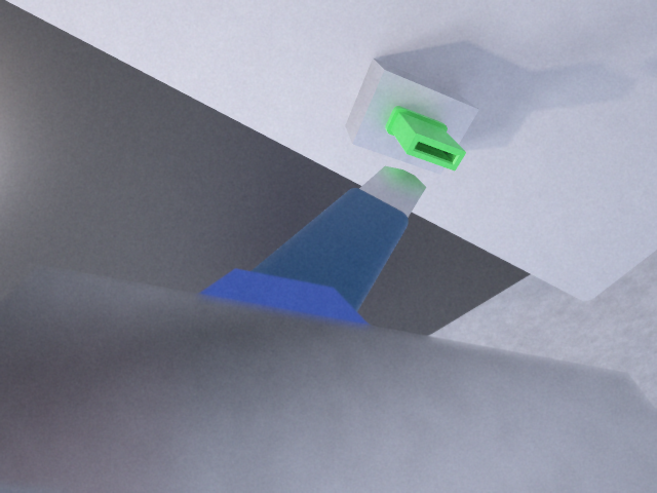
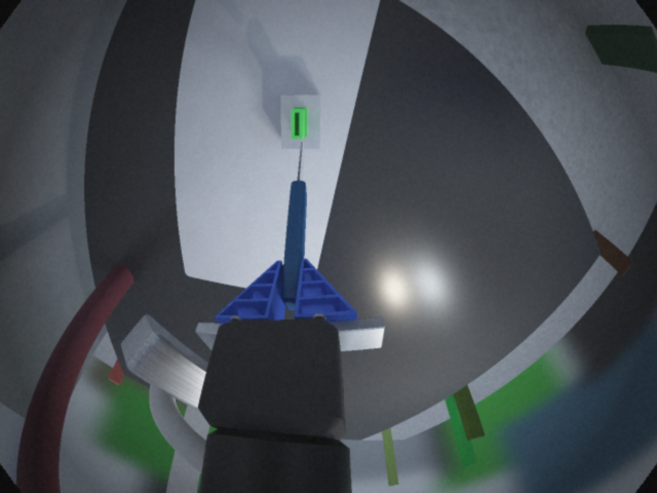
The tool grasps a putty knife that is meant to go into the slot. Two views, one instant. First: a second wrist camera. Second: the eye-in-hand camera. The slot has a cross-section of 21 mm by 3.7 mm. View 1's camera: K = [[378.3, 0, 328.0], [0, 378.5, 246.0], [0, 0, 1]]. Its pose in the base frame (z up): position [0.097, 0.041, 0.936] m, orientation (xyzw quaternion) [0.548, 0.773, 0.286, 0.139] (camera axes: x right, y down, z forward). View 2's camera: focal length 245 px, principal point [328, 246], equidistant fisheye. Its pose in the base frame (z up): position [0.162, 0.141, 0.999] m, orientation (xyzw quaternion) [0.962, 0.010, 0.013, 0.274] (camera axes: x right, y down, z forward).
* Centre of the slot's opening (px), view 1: [436, 152]
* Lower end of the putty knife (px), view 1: [408, 173]
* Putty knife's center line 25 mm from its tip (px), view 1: [394, 189]
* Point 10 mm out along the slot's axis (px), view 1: [443, 161]
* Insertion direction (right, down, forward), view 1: [-0.10, -0.59, 0.80]
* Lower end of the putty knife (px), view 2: [303, 144]
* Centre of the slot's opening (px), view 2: [296, 124]
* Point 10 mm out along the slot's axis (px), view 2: [295, 124]
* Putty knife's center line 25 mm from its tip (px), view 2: [301, 164]
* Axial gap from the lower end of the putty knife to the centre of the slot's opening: 18.2 mm
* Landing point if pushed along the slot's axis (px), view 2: [304, 141]
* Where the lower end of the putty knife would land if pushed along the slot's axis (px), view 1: [398, 156]
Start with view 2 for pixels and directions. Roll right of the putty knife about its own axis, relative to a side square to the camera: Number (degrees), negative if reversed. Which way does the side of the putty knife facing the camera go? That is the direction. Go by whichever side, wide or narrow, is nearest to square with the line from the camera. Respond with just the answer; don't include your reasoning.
-8
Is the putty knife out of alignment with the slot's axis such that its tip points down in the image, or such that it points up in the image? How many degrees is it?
30 degrees up
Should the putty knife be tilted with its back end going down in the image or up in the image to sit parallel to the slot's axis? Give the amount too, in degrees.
30 degrees up
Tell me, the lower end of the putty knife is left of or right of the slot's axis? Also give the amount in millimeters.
6.9 mm right
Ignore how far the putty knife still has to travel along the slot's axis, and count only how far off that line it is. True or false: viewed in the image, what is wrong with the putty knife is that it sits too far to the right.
True
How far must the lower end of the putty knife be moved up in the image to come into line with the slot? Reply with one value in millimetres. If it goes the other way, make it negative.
16.8
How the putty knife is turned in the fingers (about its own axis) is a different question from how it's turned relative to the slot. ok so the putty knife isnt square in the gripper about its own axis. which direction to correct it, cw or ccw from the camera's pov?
ccw
